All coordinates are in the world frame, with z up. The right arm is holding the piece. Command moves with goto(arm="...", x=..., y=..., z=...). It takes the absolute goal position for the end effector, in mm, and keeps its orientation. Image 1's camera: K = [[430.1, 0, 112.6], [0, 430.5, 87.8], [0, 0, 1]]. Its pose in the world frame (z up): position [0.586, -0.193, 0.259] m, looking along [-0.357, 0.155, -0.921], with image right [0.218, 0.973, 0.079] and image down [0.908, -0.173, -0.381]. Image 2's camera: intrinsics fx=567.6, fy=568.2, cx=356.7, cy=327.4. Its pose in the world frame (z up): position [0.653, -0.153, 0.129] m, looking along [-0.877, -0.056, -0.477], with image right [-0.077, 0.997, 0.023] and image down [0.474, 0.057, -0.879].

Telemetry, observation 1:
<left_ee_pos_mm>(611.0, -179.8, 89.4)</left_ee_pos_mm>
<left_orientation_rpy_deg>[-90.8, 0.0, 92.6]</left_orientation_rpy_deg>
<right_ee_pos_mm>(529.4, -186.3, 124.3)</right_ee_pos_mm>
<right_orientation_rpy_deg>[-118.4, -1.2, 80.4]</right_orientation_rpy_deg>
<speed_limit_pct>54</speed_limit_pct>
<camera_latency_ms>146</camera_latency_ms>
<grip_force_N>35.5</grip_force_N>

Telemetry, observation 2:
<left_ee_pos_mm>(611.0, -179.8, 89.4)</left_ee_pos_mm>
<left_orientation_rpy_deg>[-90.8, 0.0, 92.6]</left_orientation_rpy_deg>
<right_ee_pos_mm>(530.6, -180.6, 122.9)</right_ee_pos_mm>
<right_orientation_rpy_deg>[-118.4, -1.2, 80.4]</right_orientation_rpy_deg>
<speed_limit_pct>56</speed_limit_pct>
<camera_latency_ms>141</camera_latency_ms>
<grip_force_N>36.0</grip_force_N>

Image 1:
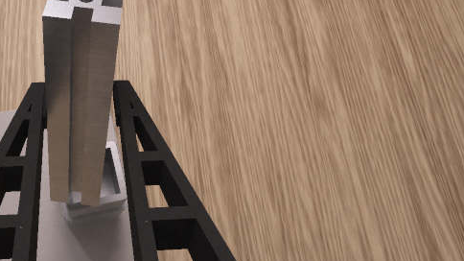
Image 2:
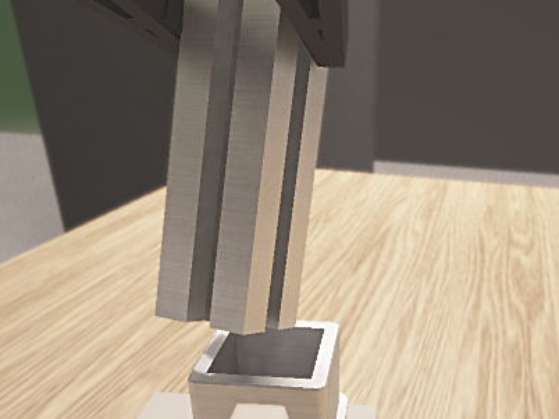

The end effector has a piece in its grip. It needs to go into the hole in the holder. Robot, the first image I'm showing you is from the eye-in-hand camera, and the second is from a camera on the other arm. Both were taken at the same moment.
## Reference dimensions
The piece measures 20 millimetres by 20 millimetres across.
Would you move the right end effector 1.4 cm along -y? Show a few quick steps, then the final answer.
Now at (530.6, -180.6, 122.9)
Move by (0.0, -14.0, 0.0)
x: 530.6 + 0.0 = 530.6
y: -180.6 - 14.0 = -194.6
z: 122.9 + 0.0 = 122.9
Answer: goto(arm="right", x=530.6, y=-194.6, z=122.9)
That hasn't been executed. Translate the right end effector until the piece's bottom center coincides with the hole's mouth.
goto(arm="right", x=527.1, y=-173.3, z=115.0)
